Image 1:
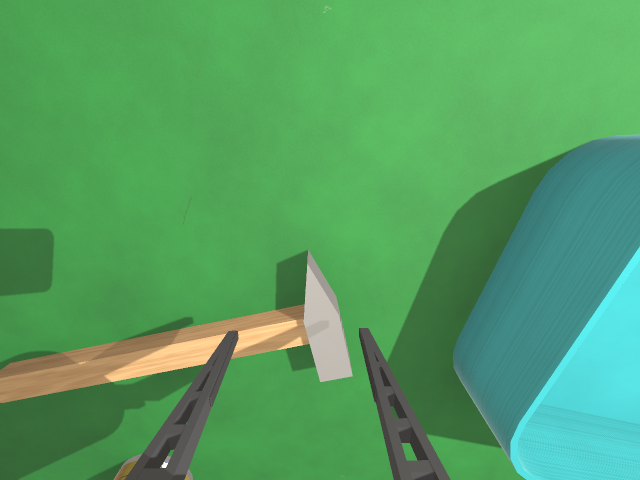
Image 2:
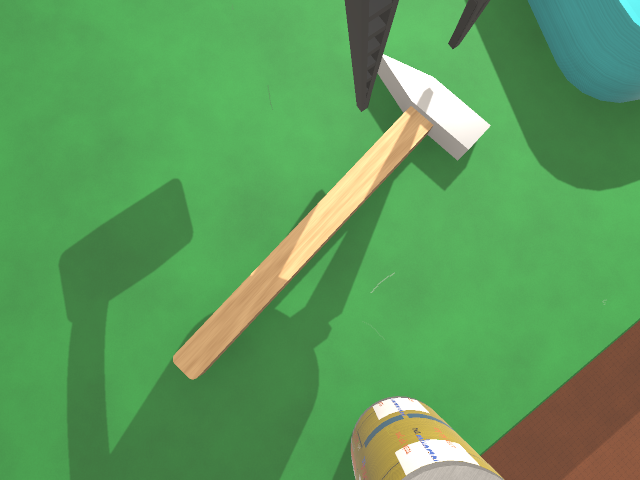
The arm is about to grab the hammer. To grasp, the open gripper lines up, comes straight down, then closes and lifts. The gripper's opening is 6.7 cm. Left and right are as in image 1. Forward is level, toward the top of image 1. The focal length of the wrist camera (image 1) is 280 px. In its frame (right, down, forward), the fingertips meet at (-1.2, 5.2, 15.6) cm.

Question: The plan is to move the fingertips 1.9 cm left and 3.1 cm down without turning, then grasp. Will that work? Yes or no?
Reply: No

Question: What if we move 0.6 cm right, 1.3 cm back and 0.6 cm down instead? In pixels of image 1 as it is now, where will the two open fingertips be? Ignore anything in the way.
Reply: (252, 345) and (365, 343)

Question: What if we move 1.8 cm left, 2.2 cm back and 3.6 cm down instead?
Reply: (228, 328) and (324, 325)

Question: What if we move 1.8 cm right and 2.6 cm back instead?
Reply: (274, 371) and (387, 368)

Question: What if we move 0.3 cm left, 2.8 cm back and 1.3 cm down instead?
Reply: (243, 357) and (349, 355)

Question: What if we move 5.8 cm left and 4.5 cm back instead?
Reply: (149, 398) and (260, 395)

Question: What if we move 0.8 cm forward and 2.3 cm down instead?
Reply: (246, 300) and (353, 298)
